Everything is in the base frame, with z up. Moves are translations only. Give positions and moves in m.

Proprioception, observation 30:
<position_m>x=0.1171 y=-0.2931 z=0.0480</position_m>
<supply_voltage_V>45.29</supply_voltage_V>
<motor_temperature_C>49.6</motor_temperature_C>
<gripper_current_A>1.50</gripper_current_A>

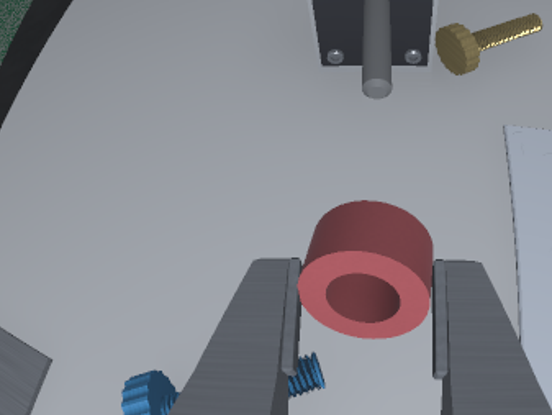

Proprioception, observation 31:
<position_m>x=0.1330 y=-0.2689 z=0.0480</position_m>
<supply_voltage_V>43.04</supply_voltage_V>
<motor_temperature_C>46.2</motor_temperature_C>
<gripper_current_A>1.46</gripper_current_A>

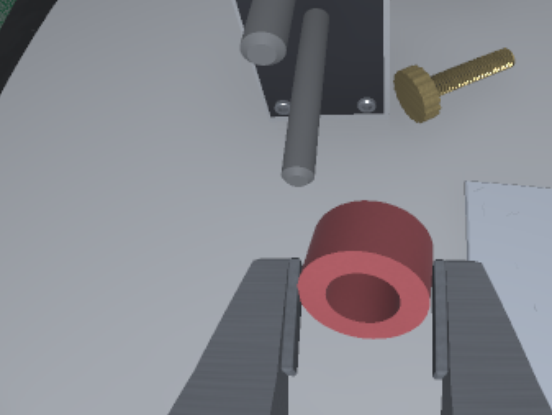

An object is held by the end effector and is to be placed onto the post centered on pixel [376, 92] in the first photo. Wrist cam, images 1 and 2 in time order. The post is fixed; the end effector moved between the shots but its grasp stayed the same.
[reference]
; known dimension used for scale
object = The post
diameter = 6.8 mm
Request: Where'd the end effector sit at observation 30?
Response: x=0.1171 y=-0.2931 z=0.0480

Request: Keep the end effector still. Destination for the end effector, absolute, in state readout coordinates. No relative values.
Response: x=0.1330 y=-0.2689 z=0.0480
